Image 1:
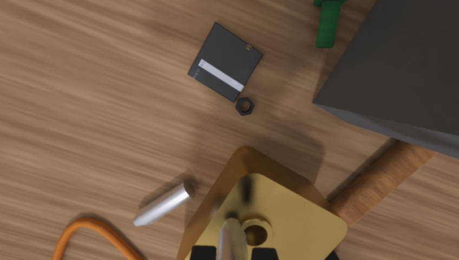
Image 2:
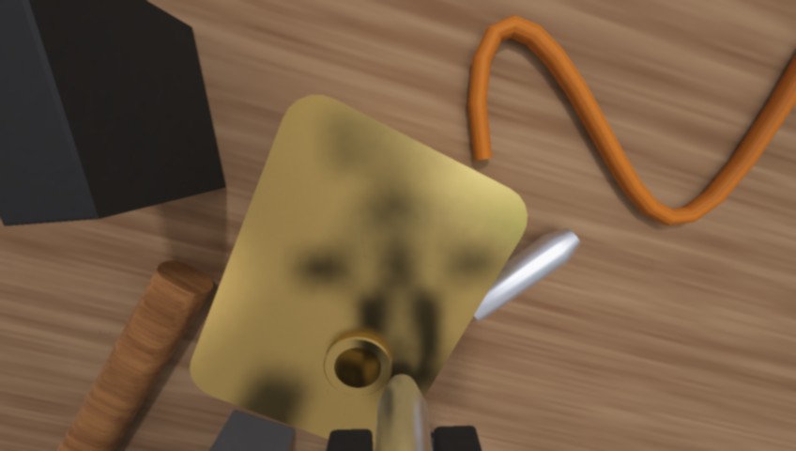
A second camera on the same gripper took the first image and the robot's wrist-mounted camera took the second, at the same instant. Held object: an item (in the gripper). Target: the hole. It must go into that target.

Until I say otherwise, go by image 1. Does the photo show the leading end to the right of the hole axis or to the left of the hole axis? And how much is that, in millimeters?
Left, 10.0 mm
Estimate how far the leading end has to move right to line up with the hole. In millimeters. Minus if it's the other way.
10.0
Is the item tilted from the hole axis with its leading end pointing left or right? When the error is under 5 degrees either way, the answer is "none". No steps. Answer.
none
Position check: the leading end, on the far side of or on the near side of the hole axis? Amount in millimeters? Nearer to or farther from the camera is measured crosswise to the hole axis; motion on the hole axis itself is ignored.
Near side, 7.5 mm
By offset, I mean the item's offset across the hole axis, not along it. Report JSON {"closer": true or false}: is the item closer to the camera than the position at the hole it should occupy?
{"closer": true}
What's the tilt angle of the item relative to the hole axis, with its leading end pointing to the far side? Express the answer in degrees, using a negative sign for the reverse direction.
0
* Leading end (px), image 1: [231, 224]
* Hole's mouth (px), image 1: [254, 235]
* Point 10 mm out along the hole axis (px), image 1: [258, 255]
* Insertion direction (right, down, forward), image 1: [-0.01, -0.25, 0.97]
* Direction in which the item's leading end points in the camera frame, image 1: [-0.01, -0.25, 0.97]
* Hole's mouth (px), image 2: [357, 368]
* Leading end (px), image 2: [401, 386]
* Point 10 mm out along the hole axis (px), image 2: [352, 398]
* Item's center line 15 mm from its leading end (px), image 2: [403, 438]
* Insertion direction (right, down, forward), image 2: [-0.01, -0.25, 0.97]
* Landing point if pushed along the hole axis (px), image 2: [401, 385]
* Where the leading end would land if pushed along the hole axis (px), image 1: [231, 224]
